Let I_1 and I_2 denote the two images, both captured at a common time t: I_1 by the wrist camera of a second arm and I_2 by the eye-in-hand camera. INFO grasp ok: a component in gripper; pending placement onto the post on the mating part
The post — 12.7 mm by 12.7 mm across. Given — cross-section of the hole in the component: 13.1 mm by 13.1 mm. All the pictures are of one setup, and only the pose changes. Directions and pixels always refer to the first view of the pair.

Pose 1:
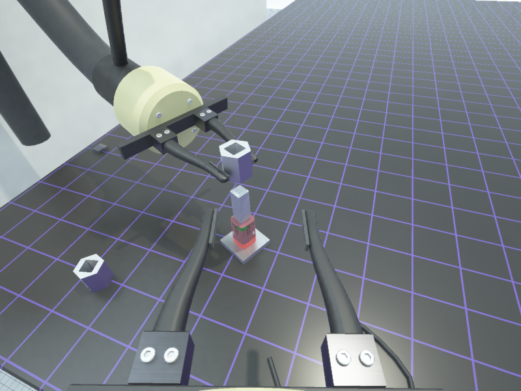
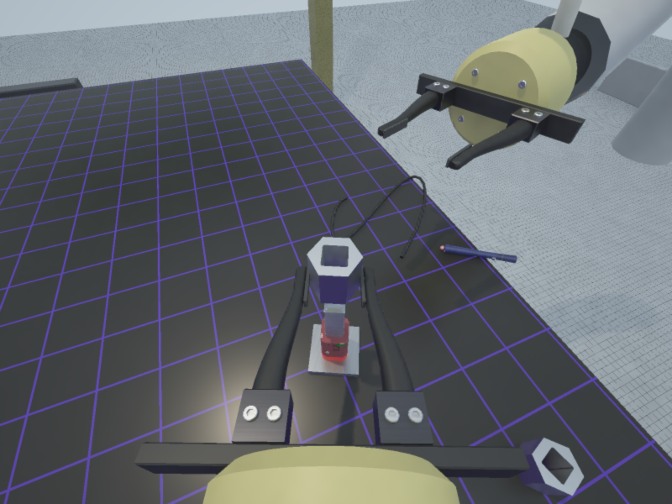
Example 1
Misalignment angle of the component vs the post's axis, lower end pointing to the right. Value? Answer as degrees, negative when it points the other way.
0

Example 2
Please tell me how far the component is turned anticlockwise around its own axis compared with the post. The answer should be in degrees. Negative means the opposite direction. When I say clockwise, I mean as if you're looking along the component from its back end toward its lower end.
0

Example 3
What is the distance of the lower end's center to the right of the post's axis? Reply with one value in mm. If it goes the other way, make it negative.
0

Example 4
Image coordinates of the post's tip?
(239, 189)

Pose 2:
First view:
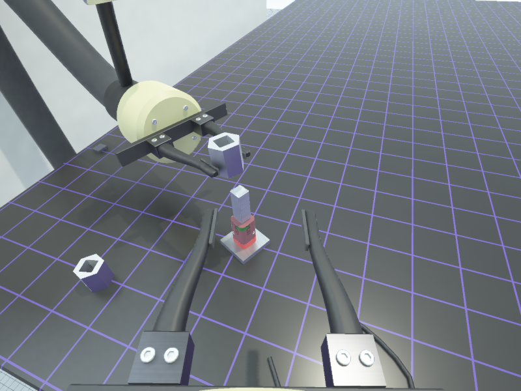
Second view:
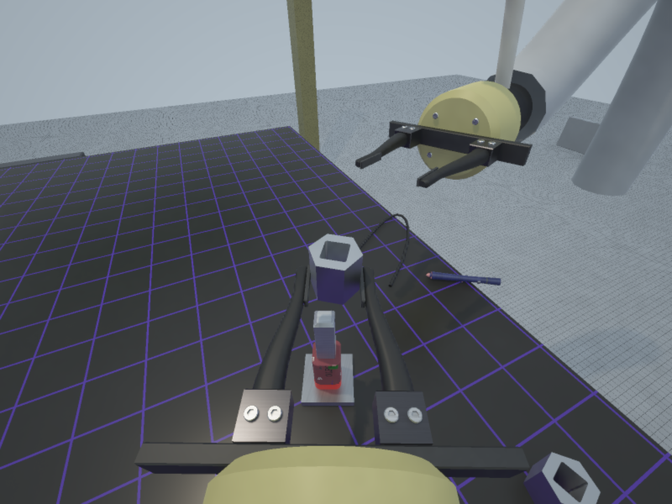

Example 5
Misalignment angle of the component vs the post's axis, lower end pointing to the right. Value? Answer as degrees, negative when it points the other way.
4

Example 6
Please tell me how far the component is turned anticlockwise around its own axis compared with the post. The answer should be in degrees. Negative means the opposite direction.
-11

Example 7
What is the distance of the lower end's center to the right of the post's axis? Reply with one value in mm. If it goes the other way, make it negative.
-6

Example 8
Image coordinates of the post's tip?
(239, 189)

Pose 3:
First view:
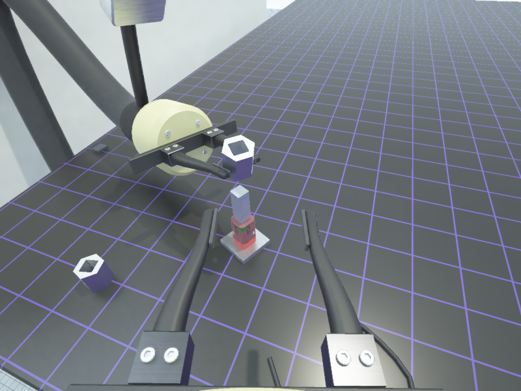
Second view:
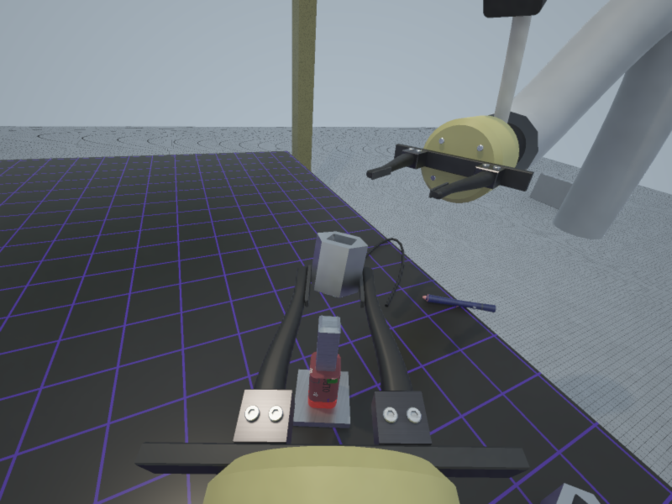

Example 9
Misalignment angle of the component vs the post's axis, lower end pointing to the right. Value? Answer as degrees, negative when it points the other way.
-4

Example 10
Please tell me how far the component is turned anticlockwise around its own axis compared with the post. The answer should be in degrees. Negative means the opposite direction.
-19

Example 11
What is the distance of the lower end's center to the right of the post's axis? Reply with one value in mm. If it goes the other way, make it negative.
1

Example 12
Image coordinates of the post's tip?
(239, 189)

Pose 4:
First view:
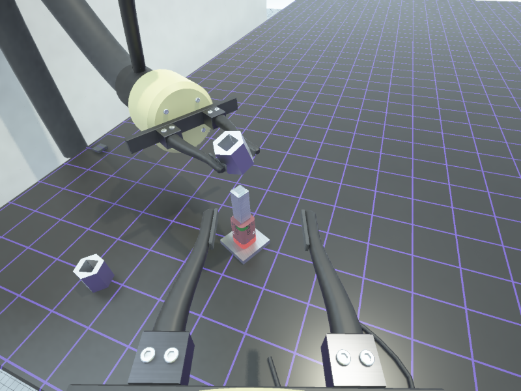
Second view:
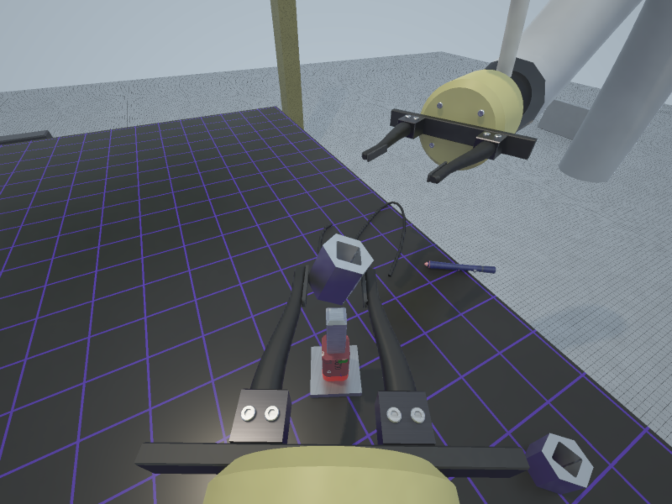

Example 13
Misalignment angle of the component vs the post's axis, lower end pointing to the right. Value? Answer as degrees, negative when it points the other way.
17

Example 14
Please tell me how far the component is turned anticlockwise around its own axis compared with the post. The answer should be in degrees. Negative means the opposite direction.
-3

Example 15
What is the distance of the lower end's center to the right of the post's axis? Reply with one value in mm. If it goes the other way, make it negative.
3

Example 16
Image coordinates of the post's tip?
(239, 189)

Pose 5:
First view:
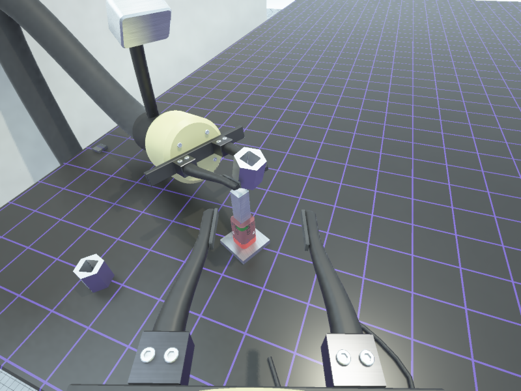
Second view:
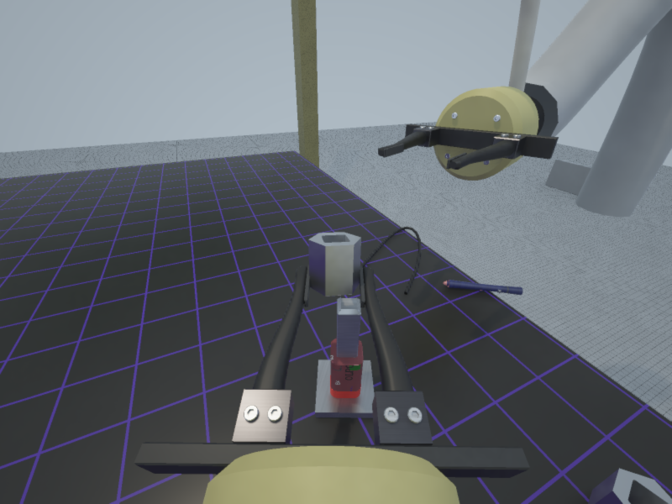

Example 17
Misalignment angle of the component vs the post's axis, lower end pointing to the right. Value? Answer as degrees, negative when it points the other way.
-8

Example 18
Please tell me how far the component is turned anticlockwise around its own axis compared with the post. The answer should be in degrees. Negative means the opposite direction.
11

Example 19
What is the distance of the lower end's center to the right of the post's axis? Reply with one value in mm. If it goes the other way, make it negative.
8

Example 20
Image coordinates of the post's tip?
(239, 189)
